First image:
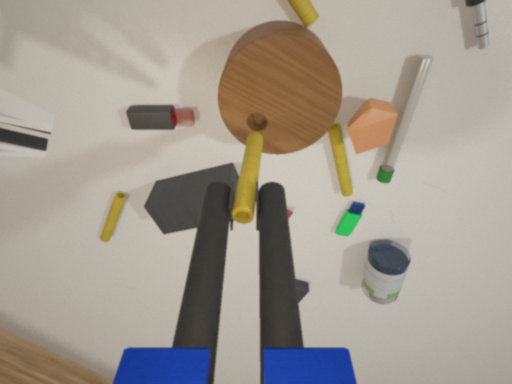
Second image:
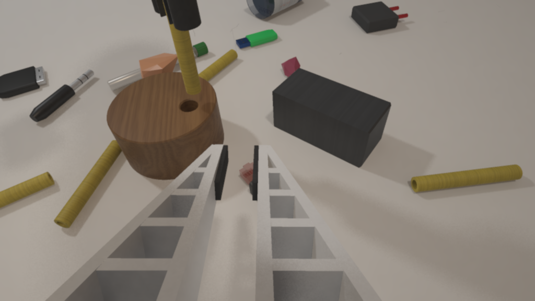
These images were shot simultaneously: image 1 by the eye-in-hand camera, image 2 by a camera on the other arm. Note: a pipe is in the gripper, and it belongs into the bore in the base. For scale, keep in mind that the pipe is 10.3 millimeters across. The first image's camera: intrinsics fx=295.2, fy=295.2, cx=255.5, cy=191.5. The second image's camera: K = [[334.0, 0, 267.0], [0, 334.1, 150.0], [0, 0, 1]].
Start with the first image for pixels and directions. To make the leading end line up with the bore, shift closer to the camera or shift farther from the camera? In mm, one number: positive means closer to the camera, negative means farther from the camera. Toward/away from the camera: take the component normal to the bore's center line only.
6.1
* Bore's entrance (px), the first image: (256,123)
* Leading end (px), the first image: (255,139)
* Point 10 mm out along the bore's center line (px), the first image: (256,130)
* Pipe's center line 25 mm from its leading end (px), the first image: (251,160)
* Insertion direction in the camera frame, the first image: [0.02, -0.63, 0.77]
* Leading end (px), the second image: (193,89)
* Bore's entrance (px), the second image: (189,105)
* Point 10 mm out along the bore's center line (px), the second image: (185,93)
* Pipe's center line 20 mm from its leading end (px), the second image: (188,65)
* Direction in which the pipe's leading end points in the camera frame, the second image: [0.01, 0.63, 0.77]
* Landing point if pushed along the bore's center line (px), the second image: (197,102)
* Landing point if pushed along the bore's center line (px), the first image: (255,131)

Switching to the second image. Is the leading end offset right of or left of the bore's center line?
Right

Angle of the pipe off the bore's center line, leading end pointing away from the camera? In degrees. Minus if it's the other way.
3
